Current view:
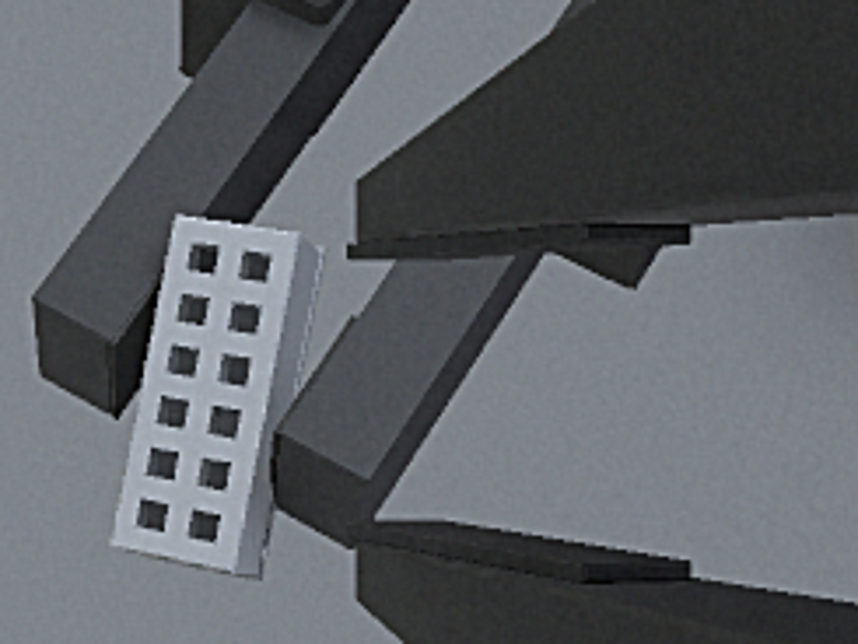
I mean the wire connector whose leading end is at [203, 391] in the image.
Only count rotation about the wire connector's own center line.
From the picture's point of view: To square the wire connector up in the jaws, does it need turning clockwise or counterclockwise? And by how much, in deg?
18.0° clockwise
